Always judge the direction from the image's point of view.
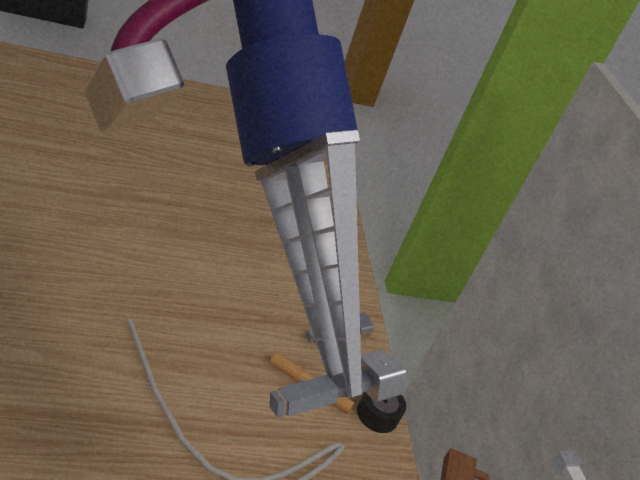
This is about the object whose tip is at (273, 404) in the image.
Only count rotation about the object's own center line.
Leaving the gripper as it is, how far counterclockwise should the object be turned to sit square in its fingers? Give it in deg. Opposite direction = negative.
+31

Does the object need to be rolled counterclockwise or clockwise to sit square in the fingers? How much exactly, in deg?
31° counterclockwise
